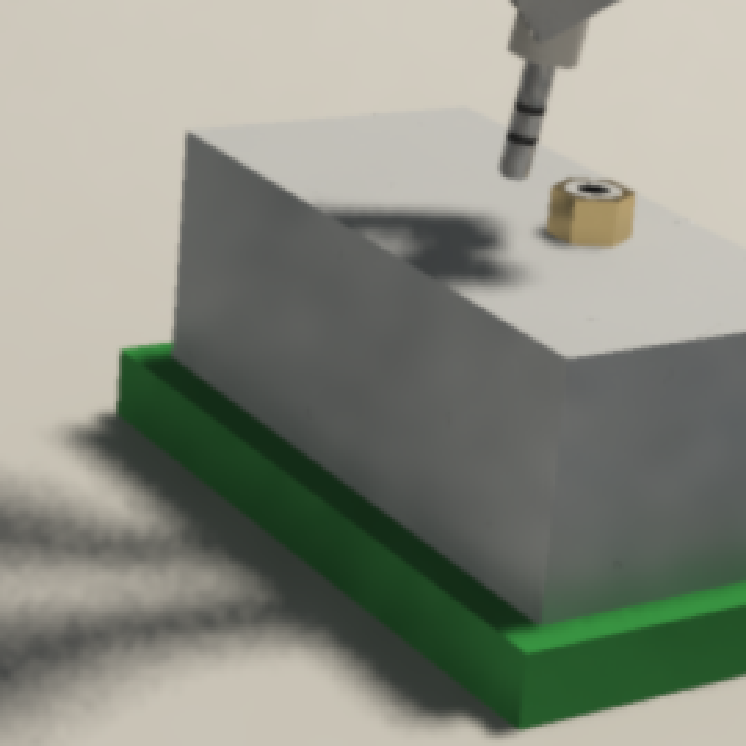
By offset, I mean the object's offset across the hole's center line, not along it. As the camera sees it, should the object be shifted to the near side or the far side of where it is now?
the far side

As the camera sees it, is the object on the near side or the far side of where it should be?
the near side

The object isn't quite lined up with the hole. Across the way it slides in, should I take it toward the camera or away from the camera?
away

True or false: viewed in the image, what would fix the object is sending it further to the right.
True

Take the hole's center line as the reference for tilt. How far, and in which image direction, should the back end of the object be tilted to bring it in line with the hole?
8.4° to the left

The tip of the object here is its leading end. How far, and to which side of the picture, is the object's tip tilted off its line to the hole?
8.4° to the left
